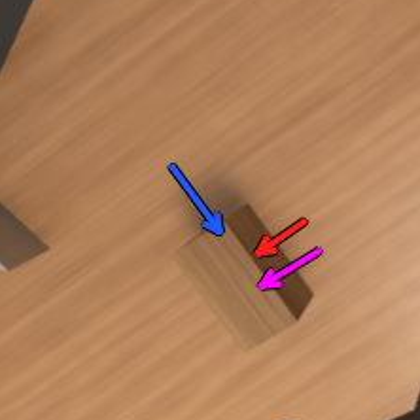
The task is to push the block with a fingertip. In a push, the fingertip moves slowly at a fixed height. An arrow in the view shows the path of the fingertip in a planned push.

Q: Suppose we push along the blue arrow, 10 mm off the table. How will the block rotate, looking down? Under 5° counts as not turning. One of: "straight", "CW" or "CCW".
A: straight
